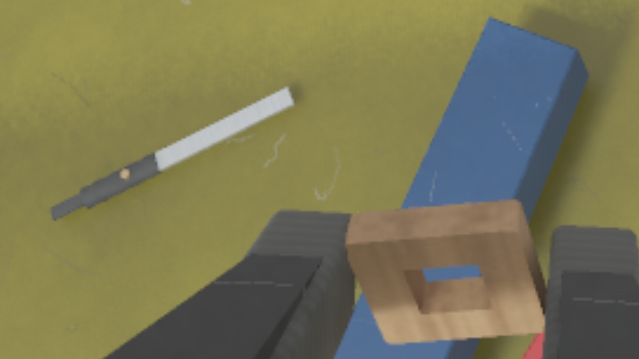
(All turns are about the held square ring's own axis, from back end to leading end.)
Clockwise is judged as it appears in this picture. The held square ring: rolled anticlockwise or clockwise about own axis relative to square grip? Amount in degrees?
13 deg anticlockwise

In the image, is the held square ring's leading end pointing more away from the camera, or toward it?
away
